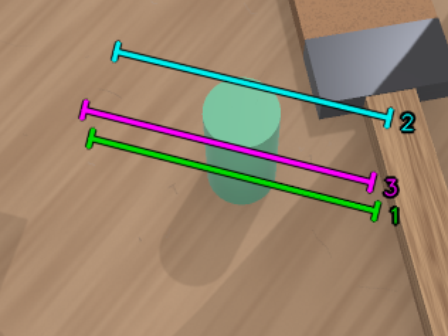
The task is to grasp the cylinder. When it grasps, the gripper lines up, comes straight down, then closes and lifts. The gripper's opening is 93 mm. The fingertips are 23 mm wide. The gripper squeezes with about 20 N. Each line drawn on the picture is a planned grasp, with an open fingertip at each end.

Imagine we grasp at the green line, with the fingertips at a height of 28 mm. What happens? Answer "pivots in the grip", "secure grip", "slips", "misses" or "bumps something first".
secure grip
